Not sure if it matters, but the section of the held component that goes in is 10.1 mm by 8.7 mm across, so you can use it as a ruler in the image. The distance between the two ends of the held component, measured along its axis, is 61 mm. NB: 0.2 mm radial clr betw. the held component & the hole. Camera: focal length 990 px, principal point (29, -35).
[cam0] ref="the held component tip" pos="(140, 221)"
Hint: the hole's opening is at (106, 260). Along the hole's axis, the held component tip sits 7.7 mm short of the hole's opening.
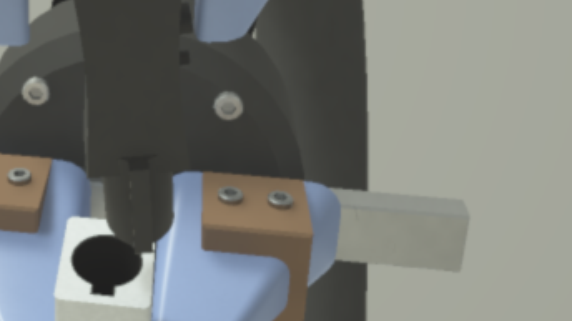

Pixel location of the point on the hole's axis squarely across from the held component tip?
(107, 216)
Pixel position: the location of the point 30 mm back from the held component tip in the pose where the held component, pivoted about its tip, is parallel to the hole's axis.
(147, 24)
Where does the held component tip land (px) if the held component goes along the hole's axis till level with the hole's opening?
(138, 264)
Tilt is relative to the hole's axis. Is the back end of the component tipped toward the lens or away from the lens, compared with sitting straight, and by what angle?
Toward the lens, 9°
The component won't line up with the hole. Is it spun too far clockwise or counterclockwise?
It's spun 9° too far counterclockwise.
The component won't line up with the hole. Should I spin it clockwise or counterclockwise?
Spin it 9° clockwise.
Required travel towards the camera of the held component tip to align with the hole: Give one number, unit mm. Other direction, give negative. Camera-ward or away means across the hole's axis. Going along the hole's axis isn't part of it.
-0.5
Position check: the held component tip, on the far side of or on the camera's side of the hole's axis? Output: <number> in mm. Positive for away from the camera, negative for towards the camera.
-0.5
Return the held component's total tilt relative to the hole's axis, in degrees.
10°
